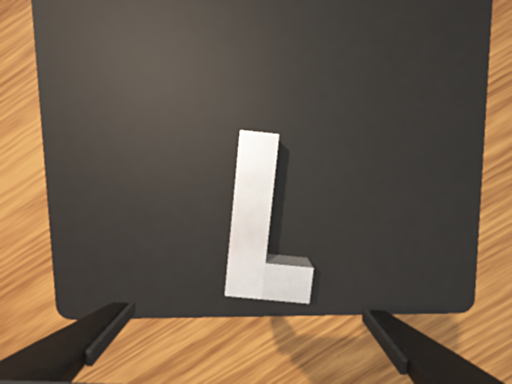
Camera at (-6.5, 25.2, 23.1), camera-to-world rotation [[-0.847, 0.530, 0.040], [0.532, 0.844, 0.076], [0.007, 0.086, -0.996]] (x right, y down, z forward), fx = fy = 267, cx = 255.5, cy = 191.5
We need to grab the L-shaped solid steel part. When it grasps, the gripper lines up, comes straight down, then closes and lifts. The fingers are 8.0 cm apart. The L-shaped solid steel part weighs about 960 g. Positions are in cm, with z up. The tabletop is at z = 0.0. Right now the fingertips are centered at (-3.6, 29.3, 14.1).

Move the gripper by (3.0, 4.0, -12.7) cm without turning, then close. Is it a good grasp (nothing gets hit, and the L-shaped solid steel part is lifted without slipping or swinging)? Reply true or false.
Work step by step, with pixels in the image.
Open fingertips: (199, 286) and (294, 289)
Their height above the table: 1.3 cm
Way in: a finger hits the L-shaped solid steel part at (296, 293).
Answer: false

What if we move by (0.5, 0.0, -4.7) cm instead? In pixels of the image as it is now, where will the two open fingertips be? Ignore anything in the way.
(167, 266) and (319, 271)

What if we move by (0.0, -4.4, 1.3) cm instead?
(31, 209) and (305, 218)
